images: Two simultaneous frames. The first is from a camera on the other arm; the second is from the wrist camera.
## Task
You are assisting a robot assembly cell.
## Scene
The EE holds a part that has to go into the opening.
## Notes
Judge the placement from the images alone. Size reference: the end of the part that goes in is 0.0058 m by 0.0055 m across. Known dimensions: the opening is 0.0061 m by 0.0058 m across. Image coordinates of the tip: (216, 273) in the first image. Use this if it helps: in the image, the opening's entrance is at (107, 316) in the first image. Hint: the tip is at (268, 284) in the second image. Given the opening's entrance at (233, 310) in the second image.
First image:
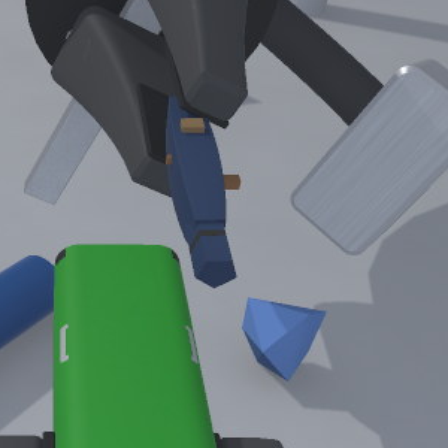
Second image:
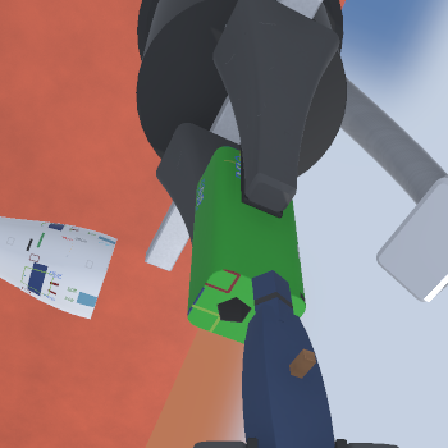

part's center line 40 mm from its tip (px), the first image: (180, 114)
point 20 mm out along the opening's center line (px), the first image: (99, 220)
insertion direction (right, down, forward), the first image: [-0.01, 0.64, -0.77]
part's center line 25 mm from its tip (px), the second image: (286, 414)
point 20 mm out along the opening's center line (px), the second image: (233, 395)
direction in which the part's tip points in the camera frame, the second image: [-0.03, -0.67, 0.74]
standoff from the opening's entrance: 10.5 mm
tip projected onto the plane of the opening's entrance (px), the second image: (266, 243)
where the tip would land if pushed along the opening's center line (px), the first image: (230, 327)
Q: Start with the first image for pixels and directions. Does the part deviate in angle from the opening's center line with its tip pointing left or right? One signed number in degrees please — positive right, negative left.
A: -1
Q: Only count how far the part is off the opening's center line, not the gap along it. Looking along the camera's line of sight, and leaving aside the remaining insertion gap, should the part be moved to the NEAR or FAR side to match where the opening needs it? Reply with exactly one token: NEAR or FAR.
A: NEAR
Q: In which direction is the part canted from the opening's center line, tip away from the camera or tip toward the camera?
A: away
